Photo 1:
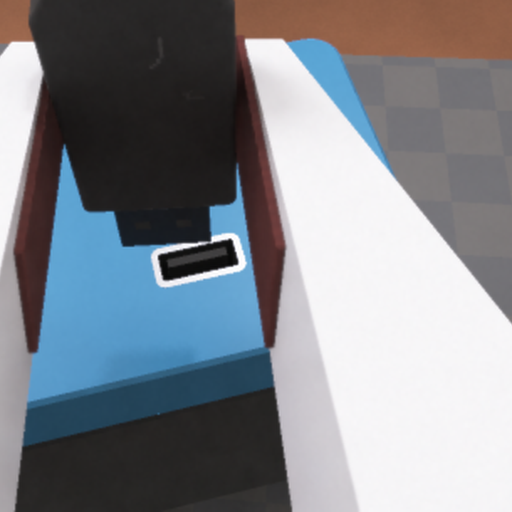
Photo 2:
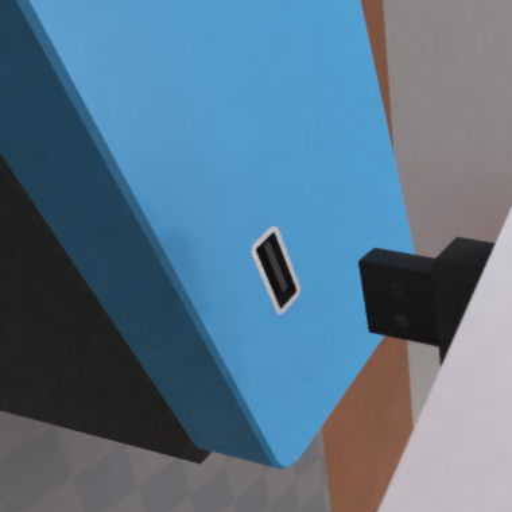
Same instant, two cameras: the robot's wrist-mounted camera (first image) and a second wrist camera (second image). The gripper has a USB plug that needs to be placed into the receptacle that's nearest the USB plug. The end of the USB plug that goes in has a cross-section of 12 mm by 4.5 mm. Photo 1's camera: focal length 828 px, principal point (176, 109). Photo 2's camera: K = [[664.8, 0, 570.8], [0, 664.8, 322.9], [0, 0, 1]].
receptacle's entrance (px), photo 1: (198, 259)
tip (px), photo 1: (166, 230)
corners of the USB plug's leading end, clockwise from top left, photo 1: (122, 218), (210, 213), (211, 243), (121, 247)
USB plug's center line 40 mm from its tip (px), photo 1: (136, 29)
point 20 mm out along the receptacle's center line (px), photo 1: (192, 194)
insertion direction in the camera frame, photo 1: [0.06, 0.60, 0.80]
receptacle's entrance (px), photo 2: (277, 271)
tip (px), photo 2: (370, 290)
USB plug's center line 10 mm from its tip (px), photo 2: (434, 302)
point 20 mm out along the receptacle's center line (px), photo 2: (390, 292)
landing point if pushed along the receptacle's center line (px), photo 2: (248, 266)
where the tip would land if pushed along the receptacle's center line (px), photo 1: (175, 294)
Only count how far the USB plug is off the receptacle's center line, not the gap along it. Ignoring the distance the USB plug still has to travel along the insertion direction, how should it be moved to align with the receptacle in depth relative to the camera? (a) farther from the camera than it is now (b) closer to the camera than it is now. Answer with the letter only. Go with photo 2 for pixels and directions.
a
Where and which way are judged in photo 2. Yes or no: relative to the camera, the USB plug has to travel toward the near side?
No
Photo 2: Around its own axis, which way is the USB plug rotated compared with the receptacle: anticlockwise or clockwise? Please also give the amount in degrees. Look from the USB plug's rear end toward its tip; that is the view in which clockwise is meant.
clockwise, 11°
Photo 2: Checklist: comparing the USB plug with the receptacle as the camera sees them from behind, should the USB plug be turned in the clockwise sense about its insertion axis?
No
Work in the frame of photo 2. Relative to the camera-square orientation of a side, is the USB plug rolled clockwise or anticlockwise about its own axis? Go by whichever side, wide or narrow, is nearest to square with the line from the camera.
anticlockwise
